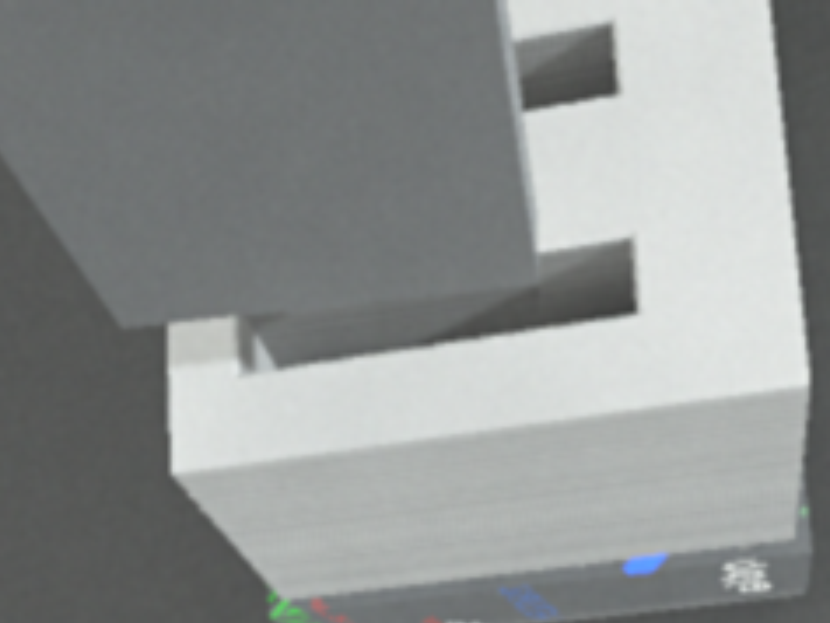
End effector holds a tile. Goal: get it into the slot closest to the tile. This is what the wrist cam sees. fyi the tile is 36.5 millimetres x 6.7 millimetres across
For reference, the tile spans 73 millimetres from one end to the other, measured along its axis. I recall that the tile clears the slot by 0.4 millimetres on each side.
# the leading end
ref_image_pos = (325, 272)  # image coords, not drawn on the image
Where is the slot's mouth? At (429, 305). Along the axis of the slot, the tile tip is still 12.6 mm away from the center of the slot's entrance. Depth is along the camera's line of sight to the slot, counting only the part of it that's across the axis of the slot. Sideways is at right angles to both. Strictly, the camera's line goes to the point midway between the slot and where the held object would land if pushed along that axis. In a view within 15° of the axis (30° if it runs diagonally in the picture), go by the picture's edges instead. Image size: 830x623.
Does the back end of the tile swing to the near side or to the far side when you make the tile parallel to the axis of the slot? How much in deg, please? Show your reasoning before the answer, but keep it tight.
If it were straight, the tile would be seen about 31° from end-on
It's seen about 30° from end-on
Its back end leans 31 - 30 = 1° to the near side, so its leading end points to the far side
Final answer: Far side, 1°
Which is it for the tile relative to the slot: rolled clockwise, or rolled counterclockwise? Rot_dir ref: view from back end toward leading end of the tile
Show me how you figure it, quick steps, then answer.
Across its leading end, its midline runs from (123, 294) to (538, 248)
Matched to the slot, that would run from (123, 301) to (538, 241)
So it's rolled about 2° clockwise
Final answer: Clockwise
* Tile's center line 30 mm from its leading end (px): (241, 66)
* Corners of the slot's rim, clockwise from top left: (234, 299), (630, 235), (637, 312), (237, 373)
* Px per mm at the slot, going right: 11.0
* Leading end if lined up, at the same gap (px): (404, 238)
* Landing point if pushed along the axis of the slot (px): (356, 336)
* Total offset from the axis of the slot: 7.3 mm
